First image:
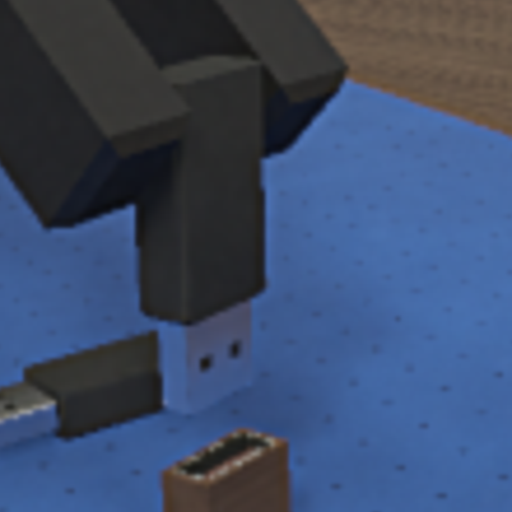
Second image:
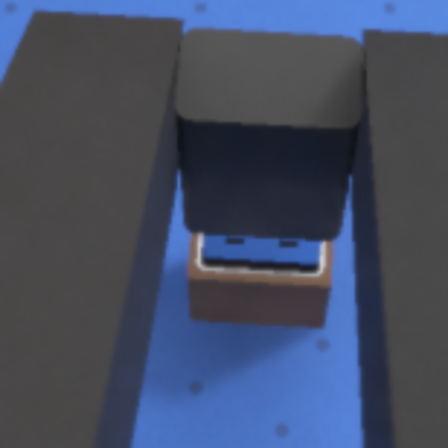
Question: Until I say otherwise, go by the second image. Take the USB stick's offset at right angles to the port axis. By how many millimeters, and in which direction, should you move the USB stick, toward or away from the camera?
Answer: 1.8 mm away from the camera
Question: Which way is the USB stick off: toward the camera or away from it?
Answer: Toward the camera, 1.8 mm.
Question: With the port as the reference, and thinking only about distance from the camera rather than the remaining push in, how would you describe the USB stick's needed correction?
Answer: Further from the camera
